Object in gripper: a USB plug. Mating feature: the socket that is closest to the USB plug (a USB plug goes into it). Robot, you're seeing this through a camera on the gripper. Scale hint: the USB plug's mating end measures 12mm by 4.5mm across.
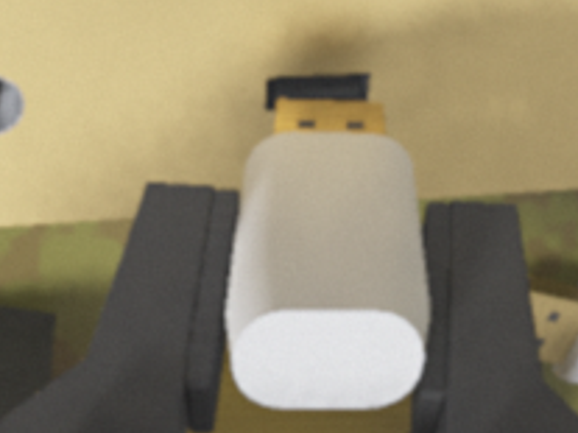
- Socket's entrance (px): x=317, y=91
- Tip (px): x=329, y=118
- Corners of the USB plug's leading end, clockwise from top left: x=277, y=98, x=384, y=101, x=381, y=137, x=275, y=135
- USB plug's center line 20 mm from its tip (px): x=329, y=217
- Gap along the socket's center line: 5.5 mm
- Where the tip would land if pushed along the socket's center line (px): x=323, y=89
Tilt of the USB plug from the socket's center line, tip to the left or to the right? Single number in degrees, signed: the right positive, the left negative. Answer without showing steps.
6
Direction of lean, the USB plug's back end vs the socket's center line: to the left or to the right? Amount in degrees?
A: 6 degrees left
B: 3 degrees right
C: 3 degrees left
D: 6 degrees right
A
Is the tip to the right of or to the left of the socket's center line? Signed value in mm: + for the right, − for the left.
0.7
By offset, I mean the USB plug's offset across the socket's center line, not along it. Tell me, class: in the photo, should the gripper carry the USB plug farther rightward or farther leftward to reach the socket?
It should carry it farther leftward.
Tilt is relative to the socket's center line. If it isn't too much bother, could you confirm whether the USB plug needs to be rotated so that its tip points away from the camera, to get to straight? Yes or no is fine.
No
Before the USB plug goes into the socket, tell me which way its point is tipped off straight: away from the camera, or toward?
Away
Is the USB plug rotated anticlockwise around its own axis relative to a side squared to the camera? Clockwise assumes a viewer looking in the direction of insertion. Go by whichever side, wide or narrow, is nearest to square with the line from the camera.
No
